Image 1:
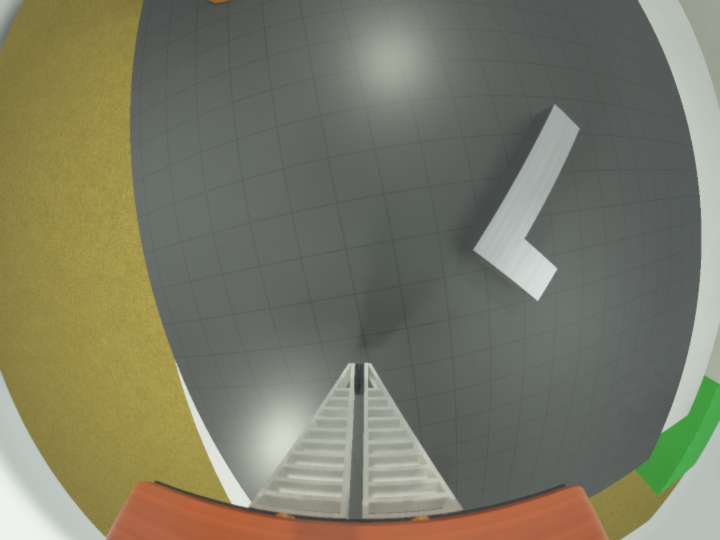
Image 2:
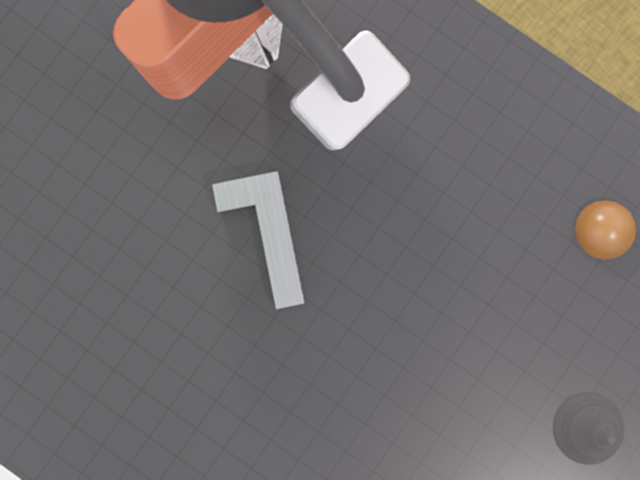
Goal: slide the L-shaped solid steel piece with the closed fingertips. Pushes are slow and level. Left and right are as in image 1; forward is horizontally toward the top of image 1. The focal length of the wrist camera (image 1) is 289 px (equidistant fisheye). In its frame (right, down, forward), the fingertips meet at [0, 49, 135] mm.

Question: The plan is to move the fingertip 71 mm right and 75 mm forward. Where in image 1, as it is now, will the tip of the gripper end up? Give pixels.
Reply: [511, 216]

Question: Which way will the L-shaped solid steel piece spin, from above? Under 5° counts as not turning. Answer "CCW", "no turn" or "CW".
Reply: no turn
